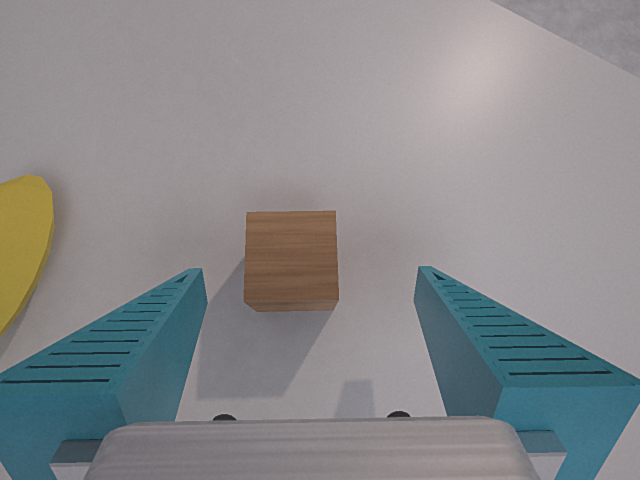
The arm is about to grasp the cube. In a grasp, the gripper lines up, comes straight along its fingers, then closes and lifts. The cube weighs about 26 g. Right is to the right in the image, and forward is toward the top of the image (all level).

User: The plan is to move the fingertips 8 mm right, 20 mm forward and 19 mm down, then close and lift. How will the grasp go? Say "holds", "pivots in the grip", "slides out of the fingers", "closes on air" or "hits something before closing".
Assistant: holds

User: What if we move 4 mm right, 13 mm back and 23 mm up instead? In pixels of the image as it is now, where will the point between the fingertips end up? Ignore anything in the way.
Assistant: [324, 315]

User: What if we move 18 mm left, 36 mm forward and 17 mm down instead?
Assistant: [271, 211]

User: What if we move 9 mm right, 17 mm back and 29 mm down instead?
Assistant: [332, 335]

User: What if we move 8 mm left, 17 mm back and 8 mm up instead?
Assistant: [287, 329]

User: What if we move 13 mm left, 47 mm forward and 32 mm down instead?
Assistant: [284, 201]

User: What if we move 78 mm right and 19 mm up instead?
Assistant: [545, 275]
